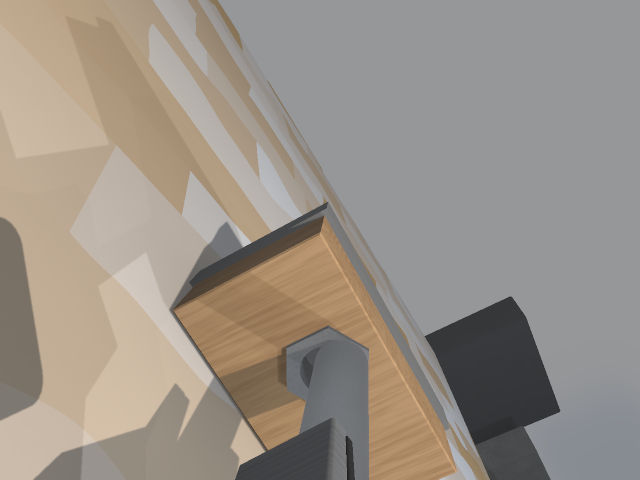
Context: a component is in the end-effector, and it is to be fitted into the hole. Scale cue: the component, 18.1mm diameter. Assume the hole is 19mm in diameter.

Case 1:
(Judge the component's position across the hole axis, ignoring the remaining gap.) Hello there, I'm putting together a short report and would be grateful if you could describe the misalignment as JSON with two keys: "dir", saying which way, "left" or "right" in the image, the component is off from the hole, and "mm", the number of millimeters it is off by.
{"dir": "right", "mm": 5}
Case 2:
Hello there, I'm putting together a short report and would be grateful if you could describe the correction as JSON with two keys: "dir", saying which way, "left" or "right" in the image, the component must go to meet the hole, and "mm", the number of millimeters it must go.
{"dir": "left", "mm": 5}
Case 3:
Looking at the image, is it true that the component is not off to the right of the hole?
No
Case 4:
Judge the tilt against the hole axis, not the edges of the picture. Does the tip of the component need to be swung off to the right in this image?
No.
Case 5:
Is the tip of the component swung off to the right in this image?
Yes.
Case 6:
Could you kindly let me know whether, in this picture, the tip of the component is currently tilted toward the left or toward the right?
The tip is tilted toward the right.
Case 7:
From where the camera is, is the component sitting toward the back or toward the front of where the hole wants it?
front
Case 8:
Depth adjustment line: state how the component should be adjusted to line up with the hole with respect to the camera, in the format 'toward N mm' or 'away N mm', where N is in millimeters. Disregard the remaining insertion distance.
away 4 mm
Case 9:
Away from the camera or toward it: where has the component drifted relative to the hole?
Toward it
